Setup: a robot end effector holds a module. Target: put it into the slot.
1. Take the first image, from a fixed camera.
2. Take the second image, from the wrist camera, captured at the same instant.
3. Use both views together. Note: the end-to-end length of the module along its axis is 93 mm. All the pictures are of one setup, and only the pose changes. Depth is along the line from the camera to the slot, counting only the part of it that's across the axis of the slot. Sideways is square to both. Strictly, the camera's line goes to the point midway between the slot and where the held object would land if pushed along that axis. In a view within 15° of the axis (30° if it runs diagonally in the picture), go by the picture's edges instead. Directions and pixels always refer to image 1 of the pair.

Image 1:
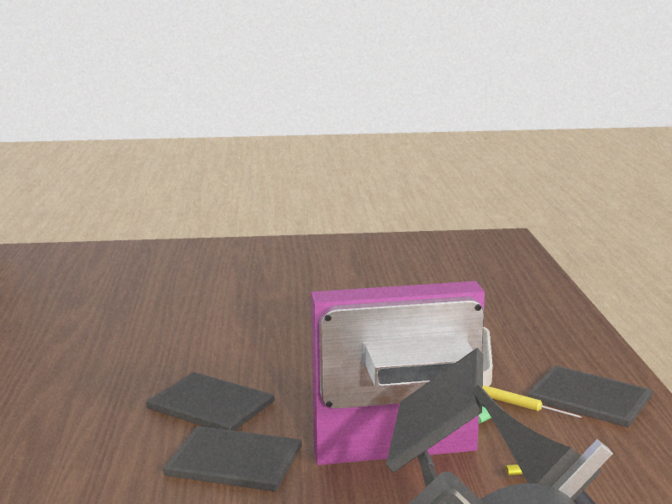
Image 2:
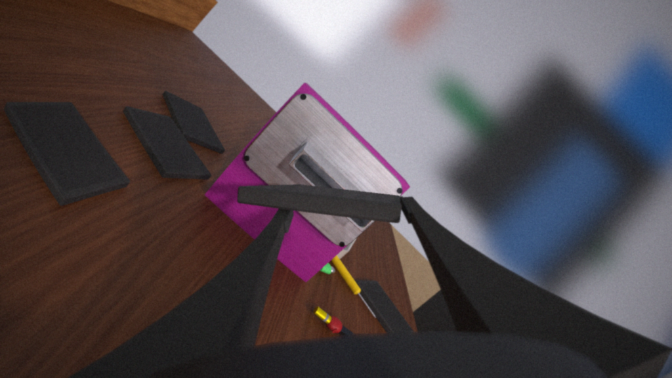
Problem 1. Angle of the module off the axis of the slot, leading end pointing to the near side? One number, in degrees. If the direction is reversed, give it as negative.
-12
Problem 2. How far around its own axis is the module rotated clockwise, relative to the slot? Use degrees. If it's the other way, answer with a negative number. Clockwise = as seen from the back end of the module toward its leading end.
-40
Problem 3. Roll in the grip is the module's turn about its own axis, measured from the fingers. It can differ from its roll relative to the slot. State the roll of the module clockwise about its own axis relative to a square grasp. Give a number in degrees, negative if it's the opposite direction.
10
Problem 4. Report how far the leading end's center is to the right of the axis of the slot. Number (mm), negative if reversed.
7
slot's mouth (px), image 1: [427, 373]
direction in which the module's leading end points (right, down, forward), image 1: [0.16, -0.25, 0.95]

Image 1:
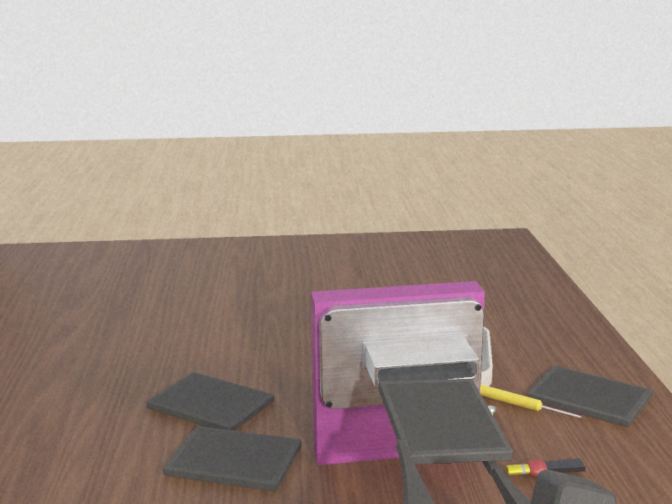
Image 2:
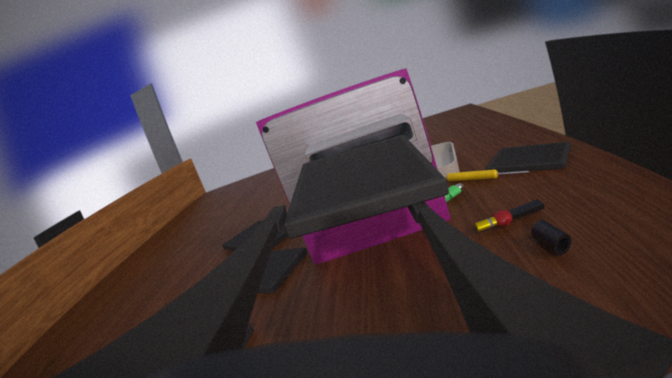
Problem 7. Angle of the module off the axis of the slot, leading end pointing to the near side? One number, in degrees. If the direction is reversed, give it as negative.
2
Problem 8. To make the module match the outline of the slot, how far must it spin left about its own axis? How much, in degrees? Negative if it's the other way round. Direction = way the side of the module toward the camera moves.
3
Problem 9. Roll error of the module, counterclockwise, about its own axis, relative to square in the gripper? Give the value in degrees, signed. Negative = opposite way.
12
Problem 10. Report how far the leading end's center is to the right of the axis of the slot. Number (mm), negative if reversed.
-5
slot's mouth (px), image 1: [427, 373]
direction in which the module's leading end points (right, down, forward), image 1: [-0.15, -0.36, 0.92]

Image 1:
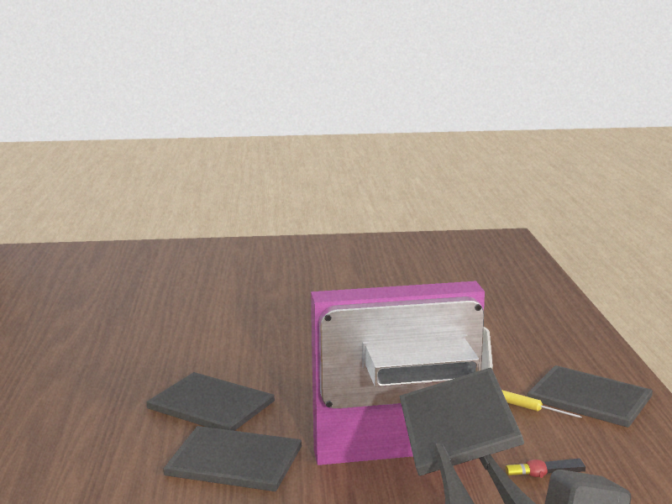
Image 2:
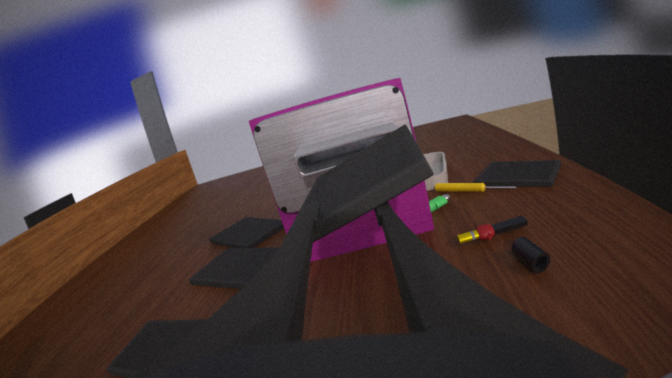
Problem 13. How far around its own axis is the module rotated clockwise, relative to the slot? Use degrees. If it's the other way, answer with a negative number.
-18
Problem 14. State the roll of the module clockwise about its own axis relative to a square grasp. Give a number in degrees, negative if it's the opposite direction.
-29
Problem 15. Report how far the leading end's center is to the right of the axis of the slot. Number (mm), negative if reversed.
8
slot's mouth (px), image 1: [427, 373]
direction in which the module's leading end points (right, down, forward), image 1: [-0.05, -0.33, 0.94]
